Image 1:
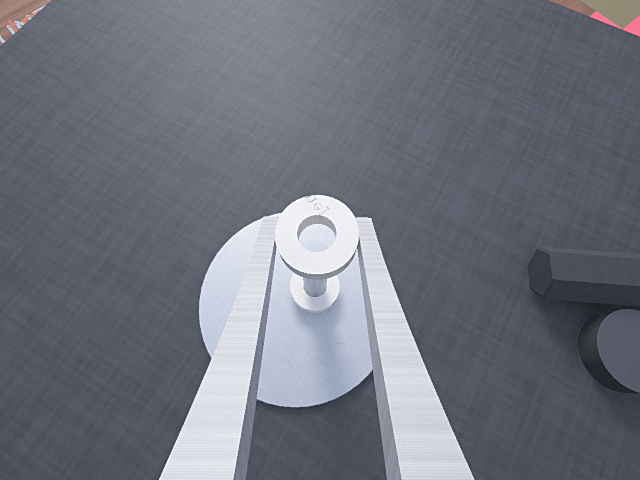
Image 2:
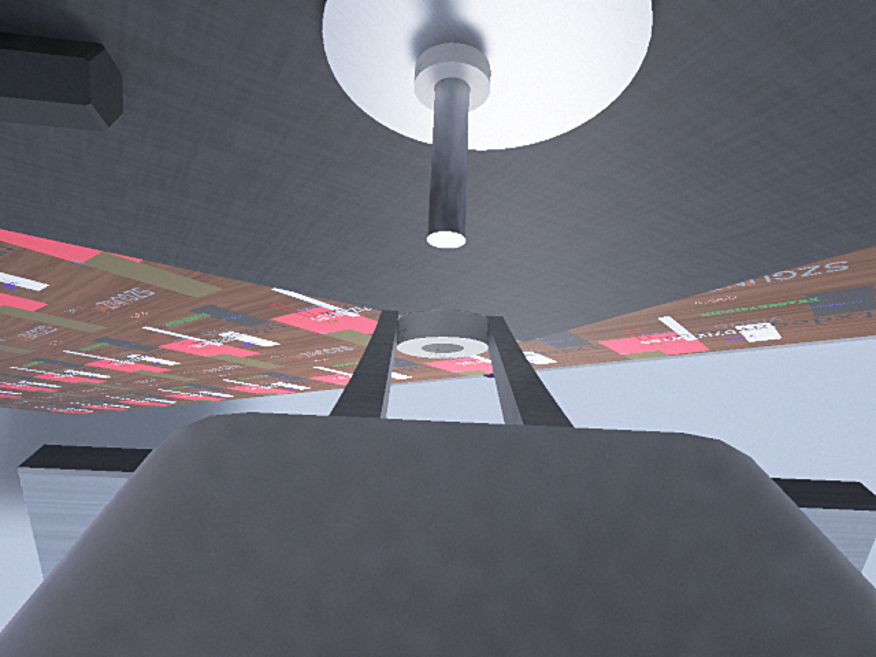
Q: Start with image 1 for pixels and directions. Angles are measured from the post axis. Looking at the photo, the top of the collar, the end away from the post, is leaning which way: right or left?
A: left
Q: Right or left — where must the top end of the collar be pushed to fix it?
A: It must be pushed to the right.
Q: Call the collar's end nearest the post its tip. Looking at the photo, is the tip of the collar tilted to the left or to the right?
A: To the right.
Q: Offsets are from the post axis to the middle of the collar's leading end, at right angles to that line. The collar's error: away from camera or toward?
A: Toward the camera.
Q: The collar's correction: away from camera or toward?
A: Away from the camera.
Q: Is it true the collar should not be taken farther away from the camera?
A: No
